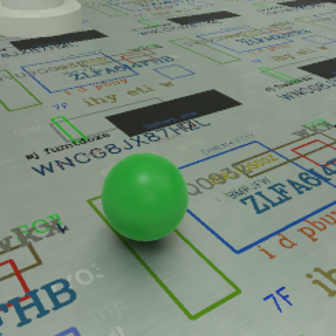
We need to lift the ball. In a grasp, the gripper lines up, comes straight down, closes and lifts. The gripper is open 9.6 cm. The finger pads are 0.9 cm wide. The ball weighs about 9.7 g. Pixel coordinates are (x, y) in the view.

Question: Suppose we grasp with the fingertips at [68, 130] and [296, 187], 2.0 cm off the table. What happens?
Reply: The fingers miss it, and close on air.
